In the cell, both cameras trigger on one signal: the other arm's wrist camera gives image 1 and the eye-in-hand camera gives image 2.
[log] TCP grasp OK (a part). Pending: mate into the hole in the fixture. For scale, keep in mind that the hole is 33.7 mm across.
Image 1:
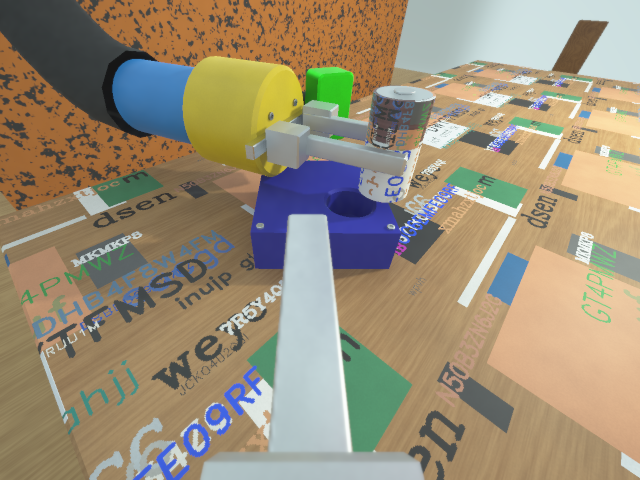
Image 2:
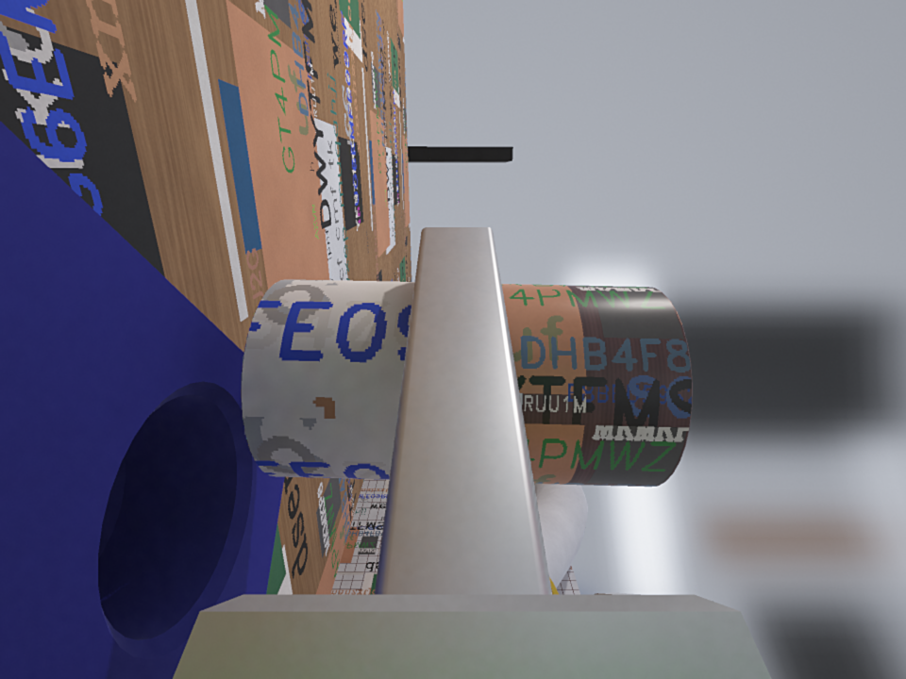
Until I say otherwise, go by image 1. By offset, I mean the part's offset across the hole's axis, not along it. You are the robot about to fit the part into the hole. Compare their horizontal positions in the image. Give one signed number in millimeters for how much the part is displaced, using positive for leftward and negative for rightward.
-20 mm

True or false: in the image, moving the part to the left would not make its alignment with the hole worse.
True

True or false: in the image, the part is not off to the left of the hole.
True

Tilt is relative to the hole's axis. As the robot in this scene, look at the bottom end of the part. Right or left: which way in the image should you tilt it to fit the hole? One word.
left

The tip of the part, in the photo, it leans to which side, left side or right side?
right

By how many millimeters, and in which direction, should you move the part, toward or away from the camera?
6 mm toward the camera
